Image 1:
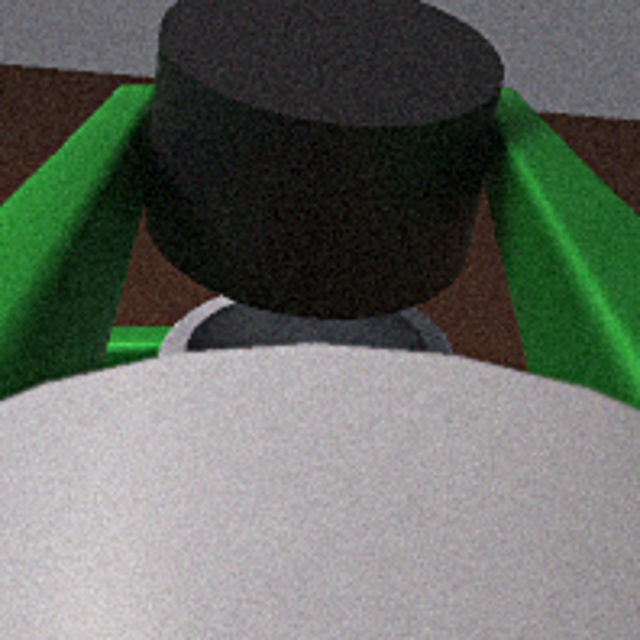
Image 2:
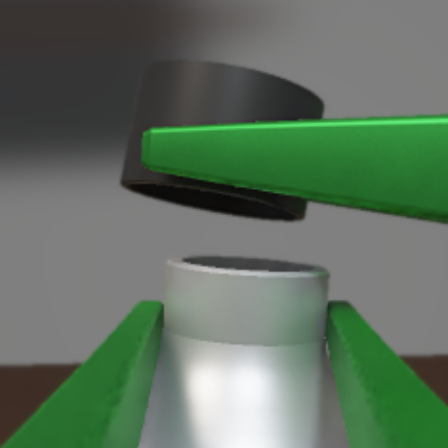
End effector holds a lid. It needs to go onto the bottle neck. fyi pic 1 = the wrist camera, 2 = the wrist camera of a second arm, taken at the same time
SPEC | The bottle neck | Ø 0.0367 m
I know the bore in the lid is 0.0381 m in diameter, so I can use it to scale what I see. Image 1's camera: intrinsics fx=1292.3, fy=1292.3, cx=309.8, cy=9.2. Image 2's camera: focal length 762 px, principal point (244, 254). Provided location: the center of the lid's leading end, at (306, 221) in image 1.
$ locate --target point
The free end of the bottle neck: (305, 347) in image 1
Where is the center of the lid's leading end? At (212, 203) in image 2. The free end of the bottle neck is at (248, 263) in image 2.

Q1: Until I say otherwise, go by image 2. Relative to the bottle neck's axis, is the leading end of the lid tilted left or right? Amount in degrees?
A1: 7° left
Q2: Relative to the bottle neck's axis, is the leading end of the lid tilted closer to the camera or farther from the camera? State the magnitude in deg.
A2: 7° closer
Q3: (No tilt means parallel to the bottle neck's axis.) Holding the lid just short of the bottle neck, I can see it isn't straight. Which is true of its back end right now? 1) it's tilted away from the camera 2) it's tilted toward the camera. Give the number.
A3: 1
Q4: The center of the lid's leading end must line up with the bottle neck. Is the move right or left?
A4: Right
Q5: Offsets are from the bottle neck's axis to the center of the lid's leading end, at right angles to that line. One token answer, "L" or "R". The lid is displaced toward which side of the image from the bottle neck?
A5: L
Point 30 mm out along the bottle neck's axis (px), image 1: (306, 120)
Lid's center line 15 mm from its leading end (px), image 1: (321, 117)
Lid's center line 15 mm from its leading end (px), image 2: (224, 137)
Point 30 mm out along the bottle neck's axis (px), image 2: (256, 129)
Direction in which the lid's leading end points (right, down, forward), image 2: [-0.18, 0.98, -0.05]
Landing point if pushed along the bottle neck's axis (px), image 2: (209, 261)
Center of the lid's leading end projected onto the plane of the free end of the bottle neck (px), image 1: (306, 312)
